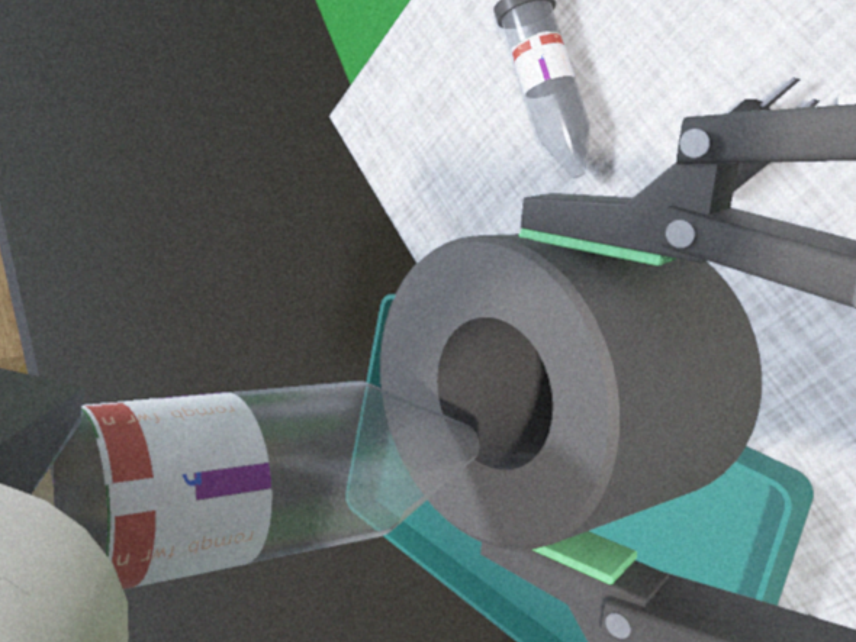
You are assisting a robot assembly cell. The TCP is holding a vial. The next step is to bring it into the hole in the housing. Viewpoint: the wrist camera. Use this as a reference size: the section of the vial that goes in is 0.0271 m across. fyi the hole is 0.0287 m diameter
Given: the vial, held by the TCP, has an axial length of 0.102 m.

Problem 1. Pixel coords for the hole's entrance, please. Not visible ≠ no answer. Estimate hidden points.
[491, 393]

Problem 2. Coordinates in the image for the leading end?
[467, 442]

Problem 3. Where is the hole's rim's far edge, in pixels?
[440, 405]

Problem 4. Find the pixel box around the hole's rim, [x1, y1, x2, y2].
[437, 317, 553, 469]

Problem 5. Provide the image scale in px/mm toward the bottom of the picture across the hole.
5.4

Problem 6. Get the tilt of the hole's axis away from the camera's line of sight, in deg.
43°

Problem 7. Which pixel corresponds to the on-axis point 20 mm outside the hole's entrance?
[413, 408]

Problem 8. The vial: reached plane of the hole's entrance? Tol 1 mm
yes

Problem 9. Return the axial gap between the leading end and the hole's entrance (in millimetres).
0.5 mm

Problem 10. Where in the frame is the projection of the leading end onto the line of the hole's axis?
[489, 393]

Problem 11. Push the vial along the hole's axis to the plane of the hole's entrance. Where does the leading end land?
[468, 442]

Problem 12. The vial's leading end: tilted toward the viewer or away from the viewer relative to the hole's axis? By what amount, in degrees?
toward, 4°

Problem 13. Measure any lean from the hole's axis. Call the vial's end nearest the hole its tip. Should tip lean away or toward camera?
away

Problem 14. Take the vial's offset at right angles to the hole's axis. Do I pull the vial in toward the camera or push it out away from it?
Pull it in toward the camera, 8.9 mm.

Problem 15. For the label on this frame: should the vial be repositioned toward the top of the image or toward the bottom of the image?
Top

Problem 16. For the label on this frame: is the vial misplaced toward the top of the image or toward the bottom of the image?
Bottom

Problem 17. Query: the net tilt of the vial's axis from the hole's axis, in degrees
6°
